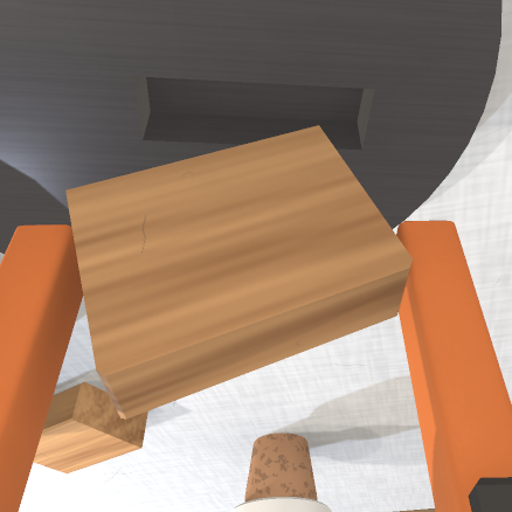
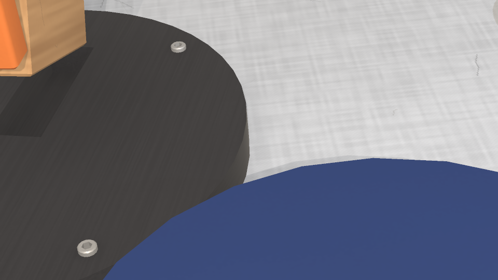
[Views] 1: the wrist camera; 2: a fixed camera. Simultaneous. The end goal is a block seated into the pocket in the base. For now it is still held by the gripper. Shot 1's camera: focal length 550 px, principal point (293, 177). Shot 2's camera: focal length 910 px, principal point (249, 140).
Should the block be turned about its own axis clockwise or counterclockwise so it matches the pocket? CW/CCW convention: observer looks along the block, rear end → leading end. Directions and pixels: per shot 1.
Clockwise
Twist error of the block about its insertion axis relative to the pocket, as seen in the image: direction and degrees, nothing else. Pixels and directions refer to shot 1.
counterclockwise 4°
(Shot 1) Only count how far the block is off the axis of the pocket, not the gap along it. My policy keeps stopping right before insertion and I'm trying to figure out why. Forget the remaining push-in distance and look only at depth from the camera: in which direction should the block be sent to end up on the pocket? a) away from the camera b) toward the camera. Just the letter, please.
b
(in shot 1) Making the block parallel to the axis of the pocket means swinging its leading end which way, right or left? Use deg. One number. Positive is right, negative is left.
21
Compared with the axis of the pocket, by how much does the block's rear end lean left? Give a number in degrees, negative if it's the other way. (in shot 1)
-21
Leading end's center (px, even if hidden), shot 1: (203, 182)
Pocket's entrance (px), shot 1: (254, 115)
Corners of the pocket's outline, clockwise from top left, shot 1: (133, 76), (375, 89), (362, 149), (142, 140)
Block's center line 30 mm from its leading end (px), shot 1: (260, 317)
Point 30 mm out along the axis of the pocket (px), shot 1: (249, 230)
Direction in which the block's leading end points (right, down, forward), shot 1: [-0.38, -0.65, 0.65]
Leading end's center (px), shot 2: (35, 59)
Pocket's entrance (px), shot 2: (43, 88)
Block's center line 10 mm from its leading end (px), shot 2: (32, 22)
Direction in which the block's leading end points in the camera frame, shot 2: [0.01, 0.96, 0.27]
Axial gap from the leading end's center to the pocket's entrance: 0.0152 m
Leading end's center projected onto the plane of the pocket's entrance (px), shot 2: (47, 106)
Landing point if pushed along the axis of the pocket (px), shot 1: (210, 130)
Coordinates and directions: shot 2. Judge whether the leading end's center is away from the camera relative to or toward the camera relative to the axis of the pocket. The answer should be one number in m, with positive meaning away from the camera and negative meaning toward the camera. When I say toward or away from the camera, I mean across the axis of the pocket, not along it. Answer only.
-0.0097
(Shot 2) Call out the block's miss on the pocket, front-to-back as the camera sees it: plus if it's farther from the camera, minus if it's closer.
-9.7 mm
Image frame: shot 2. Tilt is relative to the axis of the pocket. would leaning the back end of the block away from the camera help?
no
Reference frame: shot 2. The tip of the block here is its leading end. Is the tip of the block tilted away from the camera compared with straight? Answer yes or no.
no
